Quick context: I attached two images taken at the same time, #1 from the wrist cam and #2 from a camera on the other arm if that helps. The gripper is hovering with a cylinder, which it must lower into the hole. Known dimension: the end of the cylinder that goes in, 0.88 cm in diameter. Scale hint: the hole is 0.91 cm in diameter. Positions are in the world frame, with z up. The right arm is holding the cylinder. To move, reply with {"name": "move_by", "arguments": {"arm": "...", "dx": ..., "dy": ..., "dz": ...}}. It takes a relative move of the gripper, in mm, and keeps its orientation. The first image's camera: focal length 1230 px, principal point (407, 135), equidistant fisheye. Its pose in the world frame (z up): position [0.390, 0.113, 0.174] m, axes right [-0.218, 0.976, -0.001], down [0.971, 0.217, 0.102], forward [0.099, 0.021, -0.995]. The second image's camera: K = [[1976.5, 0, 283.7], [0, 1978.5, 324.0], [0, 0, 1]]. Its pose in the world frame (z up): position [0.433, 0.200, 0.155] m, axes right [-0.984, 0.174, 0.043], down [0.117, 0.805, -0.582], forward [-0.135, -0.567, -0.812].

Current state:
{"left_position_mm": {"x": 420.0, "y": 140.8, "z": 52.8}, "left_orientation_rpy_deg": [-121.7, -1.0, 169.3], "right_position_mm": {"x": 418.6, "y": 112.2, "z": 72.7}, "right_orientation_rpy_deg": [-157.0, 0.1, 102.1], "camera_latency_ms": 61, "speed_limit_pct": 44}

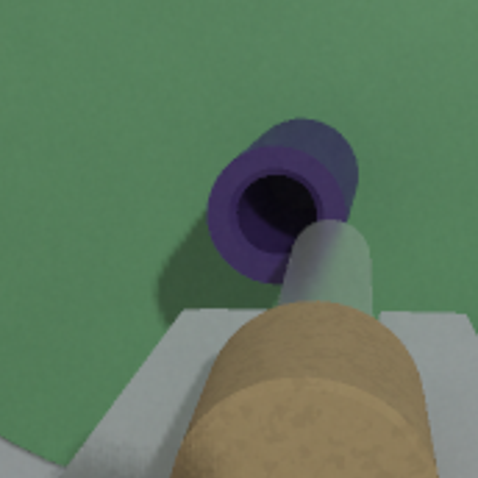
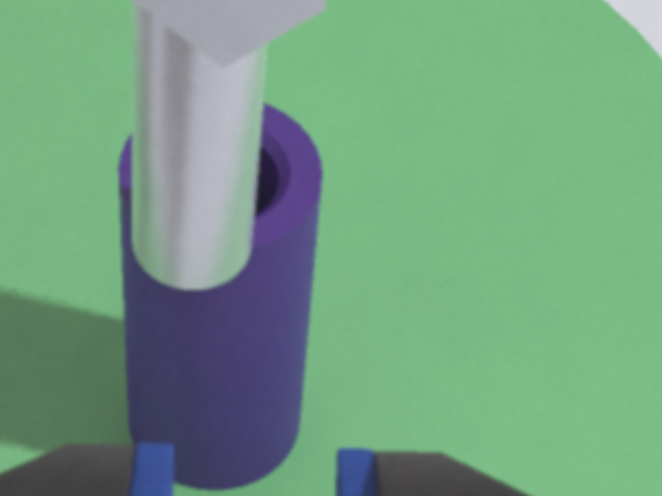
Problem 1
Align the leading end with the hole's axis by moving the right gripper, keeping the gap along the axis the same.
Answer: {"name": "move_by", "arguments": {"arm": "right", "dx": -3.2, "dy": -7.0, "dz": 0.0}}

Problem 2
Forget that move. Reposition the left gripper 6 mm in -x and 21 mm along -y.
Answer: {"name": "move_by", "arguments": {"arm": "left", "dx": -6.0, "dy": -21.0, "dz": 0.0}}
